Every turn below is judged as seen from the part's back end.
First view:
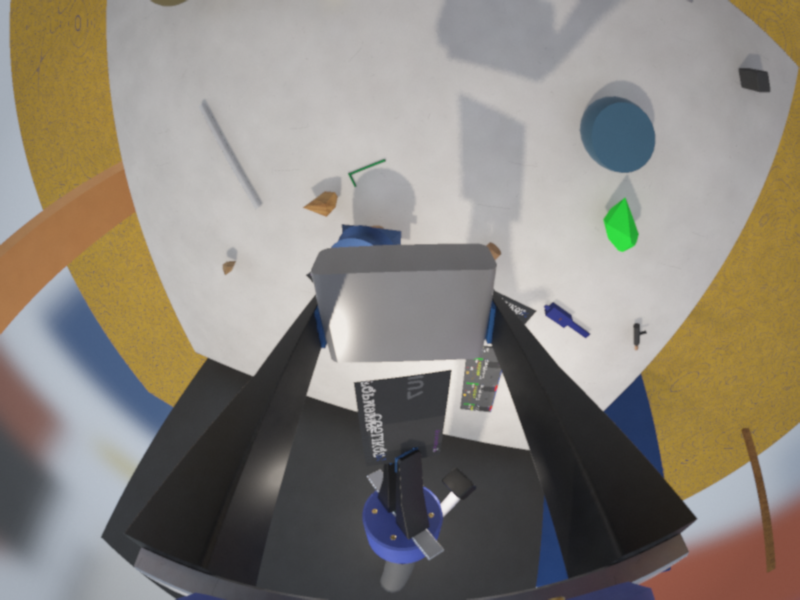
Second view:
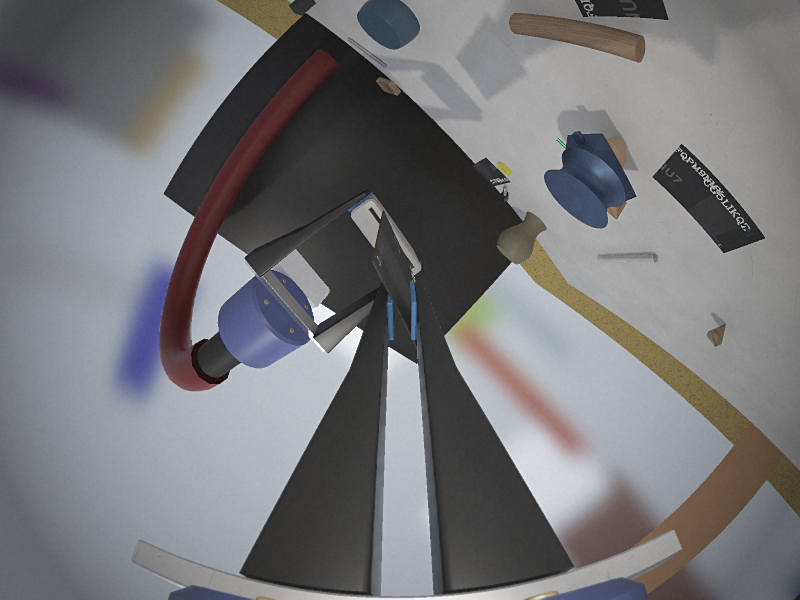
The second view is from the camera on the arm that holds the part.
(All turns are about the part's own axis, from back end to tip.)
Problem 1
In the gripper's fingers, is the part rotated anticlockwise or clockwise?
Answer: Anticlockwise
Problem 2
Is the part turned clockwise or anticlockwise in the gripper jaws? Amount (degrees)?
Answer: Anticlockwise, 22°
